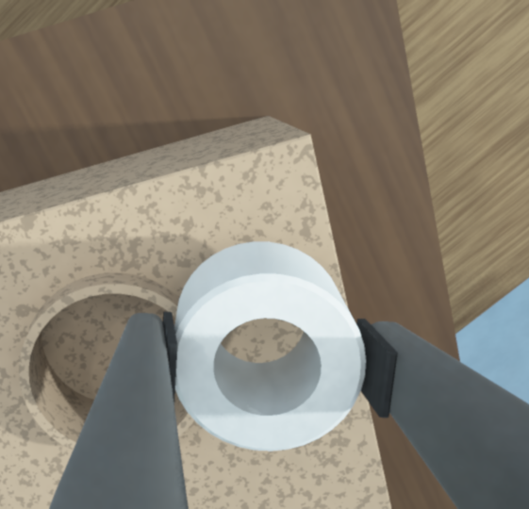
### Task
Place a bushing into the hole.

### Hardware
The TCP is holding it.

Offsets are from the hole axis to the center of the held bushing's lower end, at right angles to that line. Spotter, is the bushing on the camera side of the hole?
Yes

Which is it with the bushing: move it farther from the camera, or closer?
Move it farther from the camera, 7 mm.

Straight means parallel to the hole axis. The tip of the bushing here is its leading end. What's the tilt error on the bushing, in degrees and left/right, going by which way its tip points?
6.1° right

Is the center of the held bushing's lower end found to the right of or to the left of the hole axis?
Right

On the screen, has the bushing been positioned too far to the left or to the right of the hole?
It has been positioned too far to the right.

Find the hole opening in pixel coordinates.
(114, 374)

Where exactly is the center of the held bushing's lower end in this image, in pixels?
(258, 321)

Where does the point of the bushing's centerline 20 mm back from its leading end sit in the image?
(265, 359)

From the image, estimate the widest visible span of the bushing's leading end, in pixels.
167 px

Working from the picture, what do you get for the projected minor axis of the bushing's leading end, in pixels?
153 px

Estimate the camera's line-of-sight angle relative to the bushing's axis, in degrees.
20.8°

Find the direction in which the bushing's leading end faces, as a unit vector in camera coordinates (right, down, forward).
[0.12, -0.26, 0.96]

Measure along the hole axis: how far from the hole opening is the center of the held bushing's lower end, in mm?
2 mm

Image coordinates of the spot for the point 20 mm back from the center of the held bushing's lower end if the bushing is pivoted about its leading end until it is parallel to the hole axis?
(277, 360)

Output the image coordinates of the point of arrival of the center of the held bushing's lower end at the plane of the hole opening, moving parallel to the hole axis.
(257, 317)

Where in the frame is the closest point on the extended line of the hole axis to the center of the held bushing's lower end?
(114, 378)
